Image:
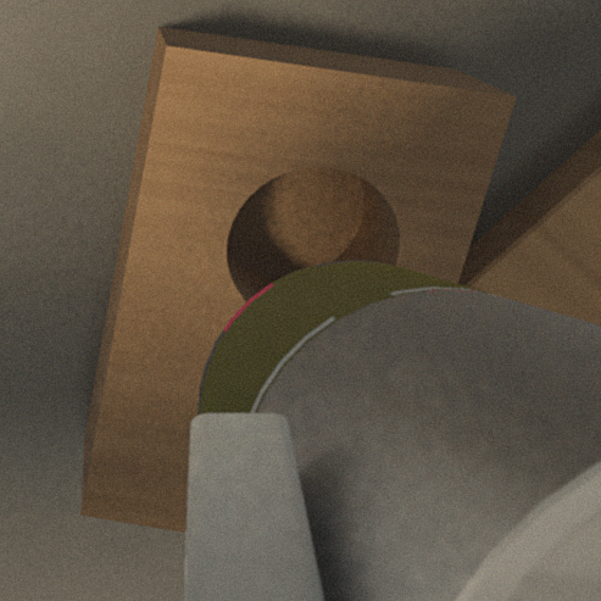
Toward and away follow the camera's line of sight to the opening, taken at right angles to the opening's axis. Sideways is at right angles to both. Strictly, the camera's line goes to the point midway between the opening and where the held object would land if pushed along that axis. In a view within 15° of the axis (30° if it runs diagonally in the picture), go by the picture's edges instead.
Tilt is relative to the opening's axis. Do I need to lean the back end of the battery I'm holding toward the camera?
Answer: No.

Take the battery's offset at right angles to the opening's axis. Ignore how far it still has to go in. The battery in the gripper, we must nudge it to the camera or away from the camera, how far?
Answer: Away from the camera, 14.6 mm.

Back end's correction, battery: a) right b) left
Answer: b

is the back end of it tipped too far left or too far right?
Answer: right

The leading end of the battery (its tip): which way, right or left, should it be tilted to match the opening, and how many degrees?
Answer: Right, 10°

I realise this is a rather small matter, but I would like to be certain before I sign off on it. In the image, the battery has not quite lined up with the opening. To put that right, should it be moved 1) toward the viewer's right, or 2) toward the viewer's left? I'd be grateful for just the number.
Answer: 1
